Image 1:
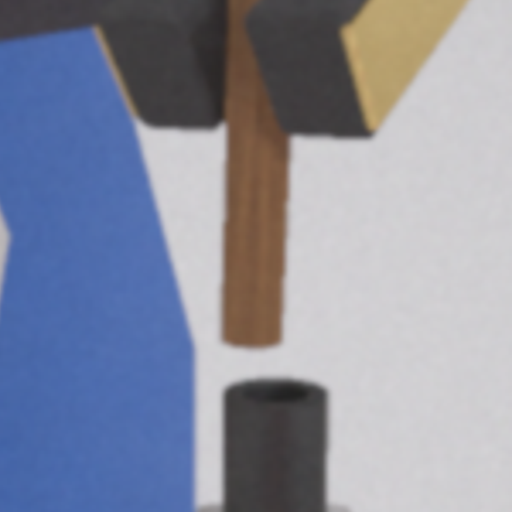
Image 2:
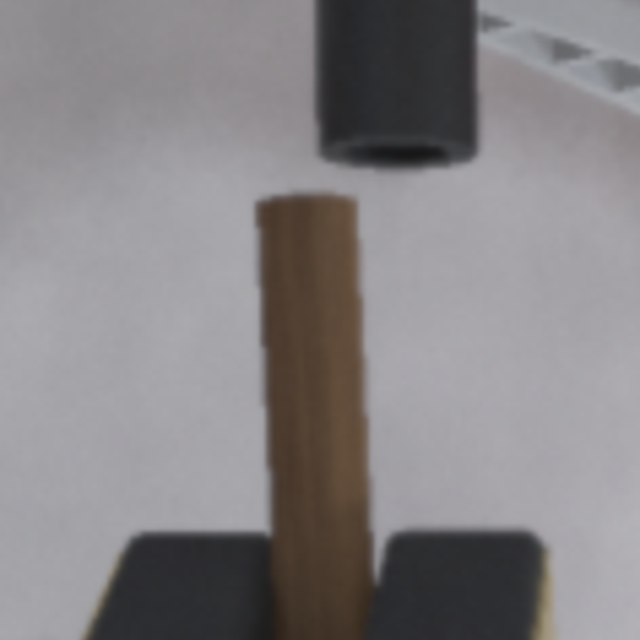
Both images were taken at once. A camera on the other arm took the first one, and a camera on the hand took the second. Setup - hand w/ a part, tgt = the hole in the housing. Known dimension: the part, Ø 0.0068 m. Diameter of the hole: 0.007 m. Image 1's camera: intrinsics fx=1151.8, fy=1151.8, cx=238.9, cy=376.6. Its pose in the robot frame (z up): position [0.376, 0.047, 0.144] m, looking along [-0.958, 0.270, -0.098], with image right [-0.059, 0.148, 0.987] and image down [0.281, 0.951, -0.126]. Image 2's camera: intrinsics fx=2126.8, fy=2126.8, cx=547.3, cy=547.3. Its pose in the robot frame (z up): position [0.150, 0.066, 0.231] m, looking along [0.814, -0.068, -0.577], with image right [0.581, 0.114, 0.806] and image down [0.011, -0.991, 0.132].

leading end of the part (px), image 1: (251, 340)
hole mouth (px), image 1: (275, 392)
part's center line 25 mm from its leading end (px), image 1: (259, 102)
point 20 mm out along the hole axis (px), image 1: (277, 197)
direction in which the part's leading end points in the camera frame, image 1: [-0.03, 0.95, 0.30]
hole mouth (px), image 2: (397, 154)
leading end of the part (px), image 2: (306, 202)
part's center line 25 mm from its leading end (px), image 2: (323, 576)
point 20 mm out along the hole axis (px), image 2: (399, 446)
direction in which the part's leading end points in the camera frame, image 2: [-0.05, -1.00, 0.02]
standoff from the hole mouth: 3.9 mm
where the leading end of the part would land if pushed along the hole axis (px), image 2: (306, 144)
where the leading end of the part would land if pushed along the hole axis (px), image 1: (251, 375)
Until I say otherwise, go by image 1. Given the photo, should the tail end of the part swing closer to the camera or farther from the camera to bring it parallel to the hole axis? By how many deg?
farther, 1°
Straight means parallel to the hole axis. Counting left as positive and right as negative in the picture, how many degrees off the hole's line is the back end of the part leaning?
-2°
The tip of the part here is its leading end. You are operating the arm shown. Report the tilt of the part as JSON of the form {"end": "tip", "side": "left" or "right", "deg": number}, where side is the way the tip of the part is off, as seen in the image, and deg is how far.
{"end": "tip", "side": "left", "deg": 2}
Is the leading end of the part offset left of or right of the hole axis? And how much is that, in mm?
left, 2.6 mm
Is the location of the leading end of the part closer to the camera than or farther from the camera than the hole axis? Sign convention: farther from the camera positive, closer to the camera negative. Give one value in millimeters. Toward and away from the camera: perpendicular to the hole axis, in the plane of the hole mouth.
+6.2
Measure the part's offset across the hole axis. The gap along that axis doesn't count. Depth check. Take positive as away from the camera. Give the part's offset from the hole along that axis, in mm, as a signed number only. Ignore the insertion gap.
+6.2
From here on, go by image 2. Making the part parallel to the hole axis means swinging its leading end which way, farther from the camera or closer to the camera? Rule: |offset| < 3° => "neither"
neither
